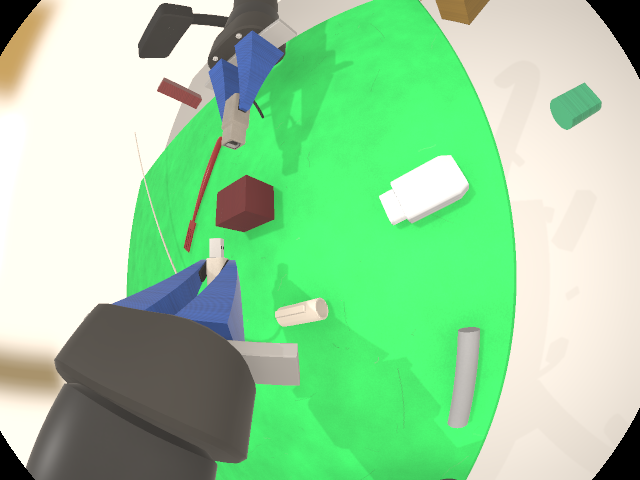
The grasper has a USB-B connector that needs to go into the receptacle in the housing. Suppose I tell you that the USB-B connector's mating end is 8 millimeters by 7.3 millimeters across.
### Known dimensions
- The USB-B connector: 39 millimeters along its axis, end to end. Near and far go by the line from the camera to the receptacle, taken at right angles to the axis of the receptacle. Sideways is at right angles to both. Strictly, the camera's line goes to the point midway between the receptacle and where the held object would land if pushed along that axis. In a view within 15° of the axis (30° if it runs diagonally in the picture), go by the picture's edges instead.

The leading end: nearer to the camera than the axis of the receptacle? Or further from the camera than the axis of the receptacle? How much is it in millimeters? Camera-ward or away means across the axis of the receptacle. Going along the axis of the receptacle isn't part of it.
1.8 mm nearer
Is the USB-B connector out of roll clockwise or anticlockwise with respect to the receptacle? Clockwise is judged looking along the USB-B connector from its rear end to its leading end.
clockwise
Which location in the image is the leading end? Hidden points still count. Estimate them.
(217, 238)
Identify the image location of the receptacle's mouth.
(233, 144)
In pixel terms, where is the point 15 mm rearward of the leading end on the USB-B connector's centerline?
(217, 262)
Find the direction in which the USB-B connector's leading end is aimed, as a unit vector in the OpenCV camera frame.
[-0.05, -1.00, 0.08]
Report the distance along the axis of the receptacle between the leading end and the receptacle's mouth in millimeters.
67.2 mm
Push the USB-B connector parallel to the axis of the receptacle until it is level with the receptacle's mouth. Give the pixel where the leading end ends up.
(222, 142)
